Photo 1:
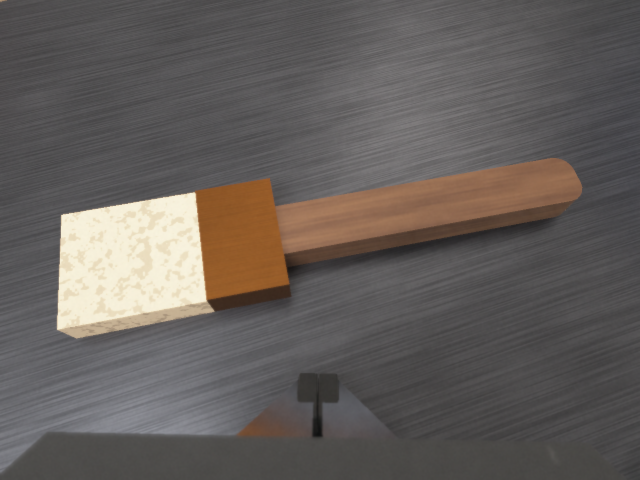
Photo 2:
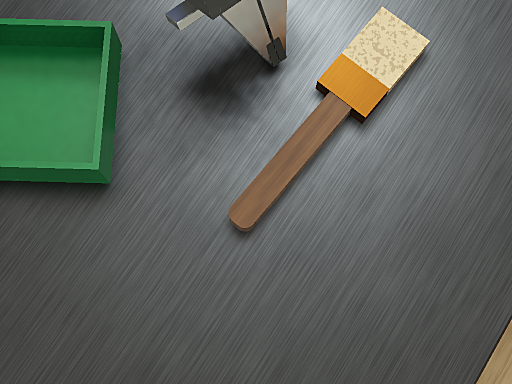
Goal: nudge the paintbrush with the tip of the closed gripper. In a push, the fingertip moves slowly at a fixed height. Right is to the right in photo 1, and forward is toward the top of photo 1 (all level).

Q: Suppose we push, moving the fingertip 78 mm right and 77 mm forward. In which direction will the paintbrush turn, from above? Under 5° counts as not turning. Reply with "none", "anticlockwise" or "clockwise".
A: anticlockwise

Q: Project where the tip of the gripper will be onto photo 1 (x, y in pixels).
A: (529, 174)
